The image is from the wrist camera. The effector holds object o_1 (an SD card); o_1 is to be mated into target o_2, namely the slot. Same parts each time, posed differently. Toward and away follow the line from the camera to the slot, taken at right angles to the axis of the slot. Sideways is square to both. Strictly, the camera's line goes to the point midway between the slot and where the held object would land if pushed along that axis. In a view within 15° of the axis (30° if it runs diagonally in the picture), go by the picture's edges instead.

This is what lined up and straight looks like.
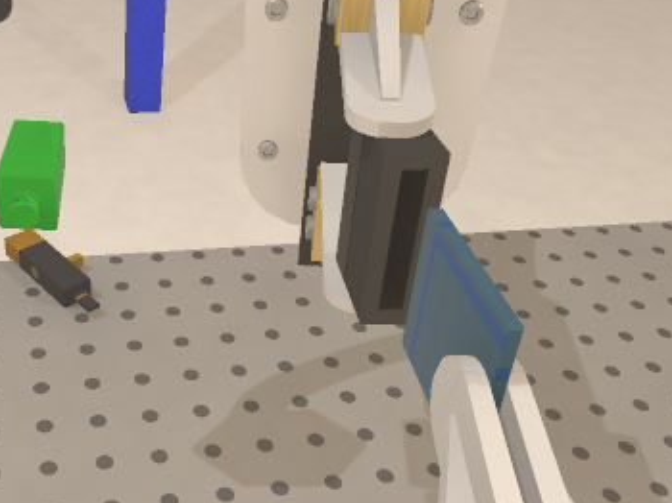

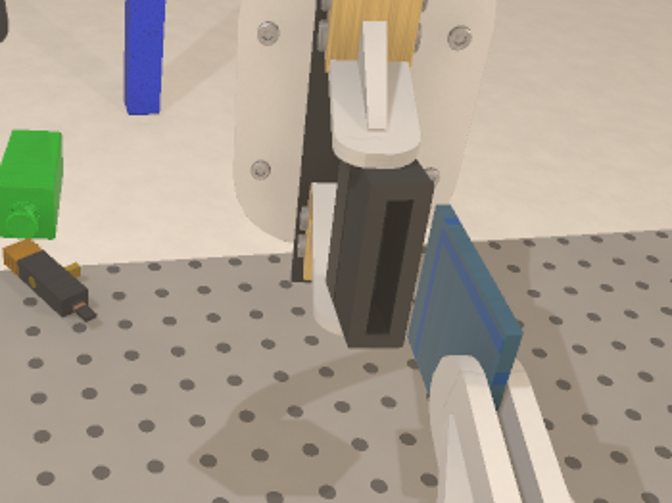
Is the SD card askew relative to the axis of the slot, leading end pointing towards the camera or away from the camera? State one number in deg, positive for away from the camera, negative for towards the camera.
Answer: -0.9

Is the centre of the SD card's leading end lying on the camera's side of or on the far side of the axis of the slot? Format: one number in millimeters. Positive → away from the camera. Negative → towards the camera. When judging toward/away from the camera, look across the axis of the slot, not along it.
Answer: -3.9

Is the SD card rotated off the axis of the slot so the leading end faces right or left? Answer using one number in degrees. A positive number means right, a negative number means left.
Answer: 2.7
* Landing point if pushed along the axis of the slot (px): [407, 239]

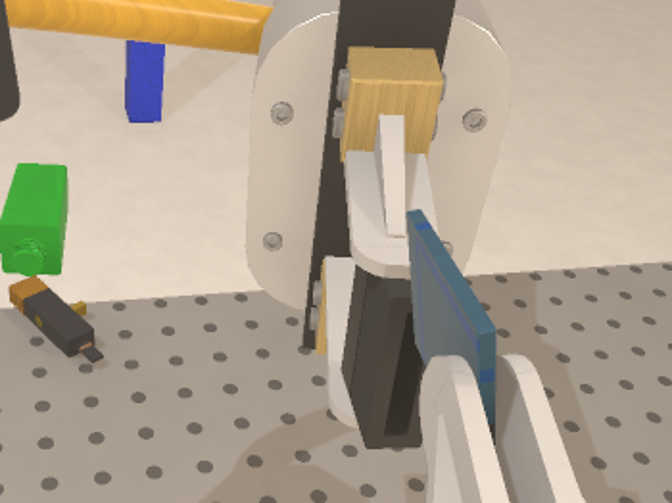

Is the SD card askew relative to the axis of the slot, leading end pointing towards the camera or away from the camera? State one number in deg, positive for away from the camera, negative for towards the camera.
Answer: 0.0

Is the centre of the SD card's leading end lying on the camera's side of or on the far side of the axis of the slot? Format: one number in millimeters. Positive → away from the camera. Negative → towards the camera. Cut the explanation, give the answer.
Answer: -17.9

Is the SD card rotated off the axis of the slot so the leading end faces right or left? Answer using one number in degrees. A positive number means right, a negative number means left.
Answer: 0.0
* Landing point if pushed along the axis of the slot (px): [416, 278]

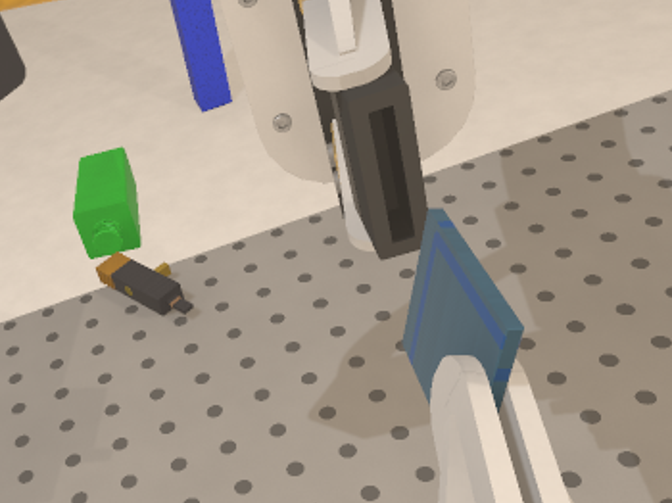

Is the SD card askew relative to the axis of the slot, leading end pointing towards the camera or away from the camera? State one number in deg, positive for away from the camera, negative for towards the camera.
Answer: 0.0

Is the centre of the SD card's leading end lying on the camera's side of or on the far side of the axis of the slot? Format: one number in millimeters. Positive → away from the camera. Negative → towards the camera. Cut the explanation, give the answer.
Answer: 3.5

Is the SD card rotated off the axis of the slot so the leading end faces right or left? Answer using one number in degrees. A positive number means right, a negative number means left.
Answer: 0.0
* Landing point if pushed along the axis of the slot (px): [380, 204]

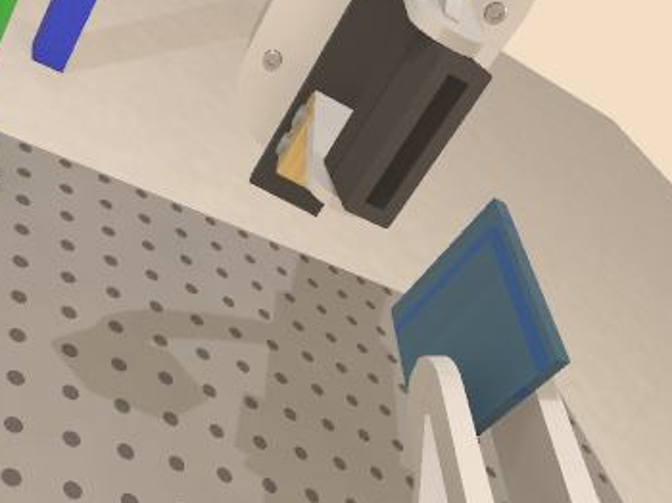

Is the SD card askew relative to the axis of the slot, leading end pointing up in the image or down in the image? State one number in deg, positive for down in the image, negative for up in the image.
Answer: -9.5

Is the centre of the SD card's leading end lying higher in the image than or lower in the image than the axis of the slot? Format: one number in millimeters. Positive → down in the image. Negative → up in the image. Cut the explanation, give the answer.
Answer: 5.7

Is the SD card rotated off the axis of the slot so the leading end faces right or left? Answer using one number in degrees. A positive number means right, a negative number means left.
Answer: 4.5
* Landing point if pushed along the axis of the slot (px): [393, 175]

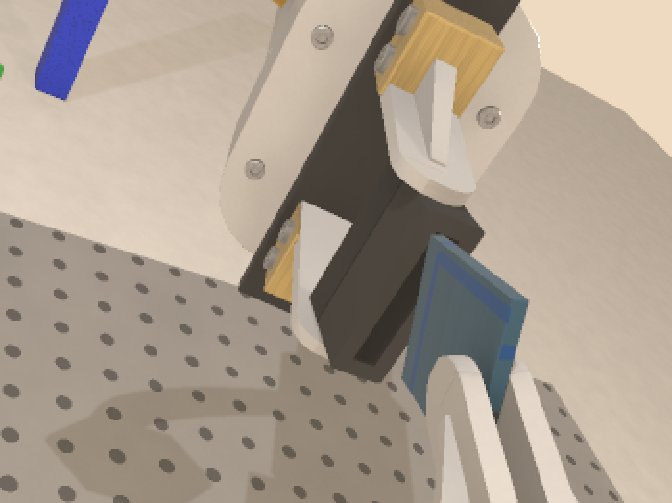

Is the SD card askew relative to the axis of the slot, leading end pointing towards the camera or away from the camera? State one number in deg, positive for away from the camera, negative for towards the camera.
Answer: 11.7

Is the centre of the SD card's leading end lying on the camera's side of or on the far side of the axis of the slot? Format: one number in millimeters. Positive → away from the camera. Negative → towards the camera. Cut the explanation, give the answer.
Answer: -1.3

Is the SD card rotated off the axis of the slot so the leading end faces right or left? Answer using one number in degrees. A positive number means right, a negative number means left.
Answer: -5.2
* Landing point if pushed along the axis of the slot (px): [412, 291]
